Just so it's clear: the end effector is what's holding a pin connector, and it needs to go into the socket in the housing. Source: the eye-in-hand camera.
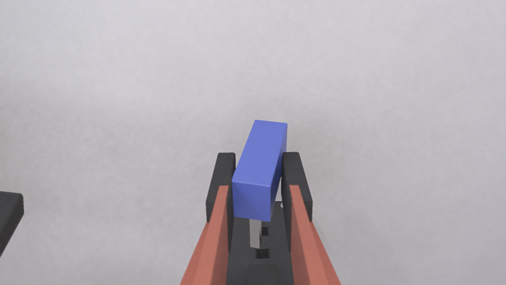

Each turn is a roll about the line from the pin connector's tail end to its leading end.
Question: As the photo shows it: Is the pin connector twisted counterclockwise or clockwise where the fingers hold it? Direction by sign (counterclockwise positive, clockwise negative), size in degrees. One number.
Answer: -12

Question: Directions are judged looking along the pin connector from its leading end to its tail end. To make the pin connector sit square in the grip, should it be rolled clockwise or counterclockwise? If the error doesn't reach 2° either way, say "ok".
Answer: clockwise
